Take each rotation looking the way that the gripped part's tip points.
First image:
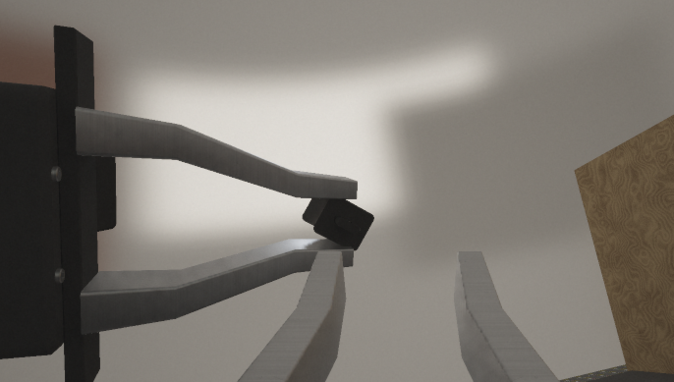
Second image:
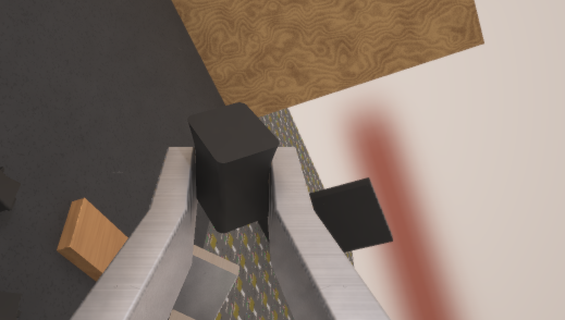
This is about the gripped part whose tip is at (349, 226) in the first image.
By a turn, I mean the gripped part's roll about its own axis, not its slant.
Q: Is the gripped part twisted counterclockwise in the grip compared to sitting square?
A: Yes
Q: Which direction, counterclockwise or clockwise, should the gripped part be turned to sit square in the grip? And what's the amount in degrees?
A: Clockwise, 26.9 degrees
